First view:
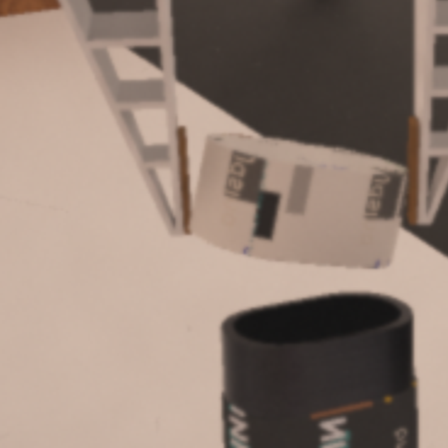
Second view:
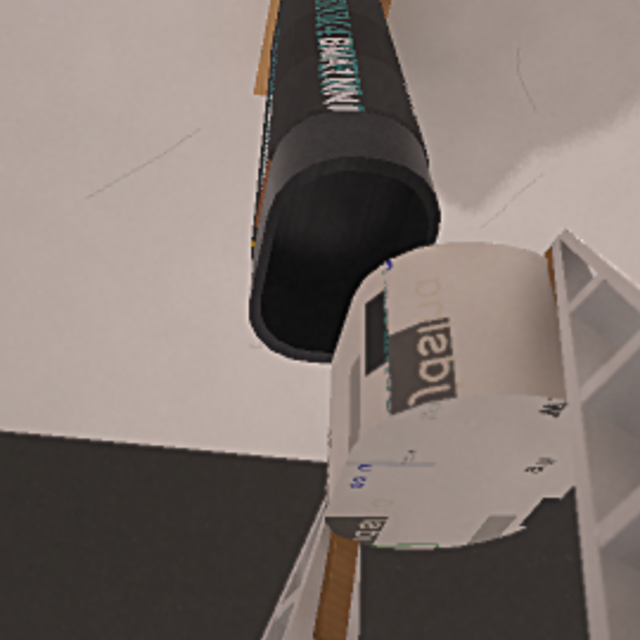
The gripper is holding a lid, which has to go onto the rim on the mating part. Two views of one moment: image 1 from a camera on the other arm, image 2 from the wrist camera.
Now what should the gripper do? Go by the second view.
Swing the lid's rear end 6.4° right and 12.8° closer to the camera, pivoting on its leading end. Shift the lid 0.014 m left and 0.007 m closer to the camera. Then push it straight on.
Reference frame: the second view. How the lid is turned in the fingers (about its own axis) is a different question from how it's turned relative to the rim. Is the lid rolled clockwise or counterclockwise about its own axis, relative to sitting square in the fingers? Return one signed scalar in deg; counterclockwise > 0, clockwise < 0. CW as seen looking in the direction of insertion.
+24.3
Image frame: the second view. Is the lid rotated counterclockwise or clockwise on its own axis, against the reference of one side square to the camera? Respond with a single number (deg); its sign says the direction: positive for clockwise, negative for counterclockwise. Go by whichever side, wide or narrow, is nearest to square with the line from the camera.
+18.9
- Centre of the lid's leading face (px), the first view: (291, 245)
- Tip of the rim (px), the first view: (317, 318)
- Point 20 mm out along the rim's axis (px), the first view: (314, 230)
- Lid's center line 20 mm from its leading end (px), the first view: (308, 160)
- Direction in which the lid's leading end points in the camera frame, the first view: [-0.20, 0.97, 0.14]
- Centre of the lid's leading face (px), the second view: (446, 337)
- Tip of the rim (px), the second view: (344, 268)
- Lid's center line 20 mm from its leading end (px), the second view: (459, 472)
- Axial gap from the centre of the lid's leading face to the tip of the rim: 0.012 m
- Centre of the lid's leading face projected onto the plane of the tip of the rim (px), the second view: (432, 283)
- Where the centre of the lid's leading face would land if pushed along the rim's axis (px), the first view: (293, 297)
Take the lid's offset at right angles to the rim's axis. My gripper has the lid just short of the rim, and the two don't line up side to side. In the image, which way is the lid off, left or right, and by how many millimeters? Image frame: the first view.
Left, 5 mm
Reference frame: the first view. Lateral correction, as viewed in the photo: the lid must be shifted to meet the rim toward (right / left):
Right
